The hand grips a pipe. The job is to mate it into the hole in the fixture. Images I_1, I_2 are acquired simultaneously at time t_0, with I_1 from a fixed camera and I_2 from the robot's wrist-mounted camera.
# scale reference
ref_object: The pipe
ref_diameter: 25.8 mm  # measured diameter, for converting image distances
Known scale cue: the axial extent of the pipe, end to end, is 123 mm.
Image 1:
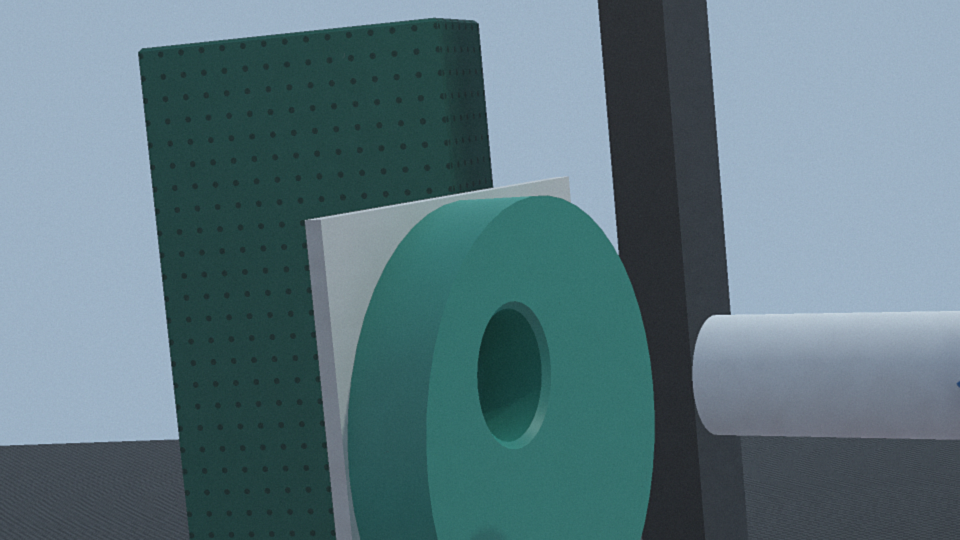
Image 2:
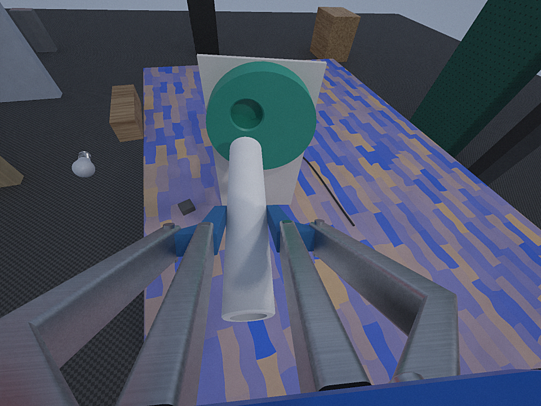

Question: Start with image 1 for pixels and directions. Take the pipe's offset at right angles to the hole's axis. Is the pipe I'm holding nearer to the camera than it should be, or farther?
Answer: It's nearer than it should be.
